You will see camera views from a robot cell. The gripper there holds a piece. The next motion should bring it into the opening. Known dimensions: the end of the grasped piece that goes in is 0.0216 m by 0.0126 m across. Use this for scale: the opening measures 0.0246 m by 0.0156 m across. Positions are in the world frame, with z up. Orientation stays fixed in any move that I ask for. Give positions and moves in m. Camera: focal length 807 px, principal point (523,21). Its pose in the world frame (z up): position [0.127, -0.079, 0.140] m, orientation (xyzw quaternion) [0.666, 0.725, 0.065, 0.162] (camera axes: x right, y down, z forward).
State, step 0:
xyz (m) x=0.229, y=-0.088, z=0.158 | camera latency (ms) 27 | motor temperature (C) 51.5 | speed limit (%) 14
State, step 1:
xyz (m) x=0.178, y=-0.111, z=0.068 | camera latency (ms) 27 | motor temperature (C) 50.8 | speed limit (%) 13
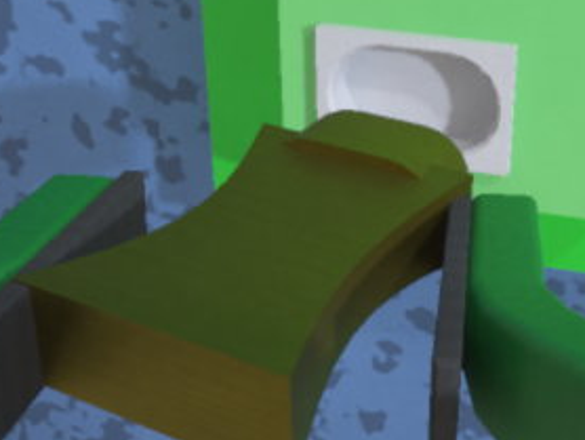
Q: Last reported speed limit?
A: 13%
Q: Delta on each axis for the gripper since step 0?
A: x=-0.051, y=-0.023, z=-0.090
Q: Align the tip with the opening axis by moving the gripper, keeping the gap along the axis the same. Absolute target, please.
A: x=0.179, y=-0.114, z=0.068
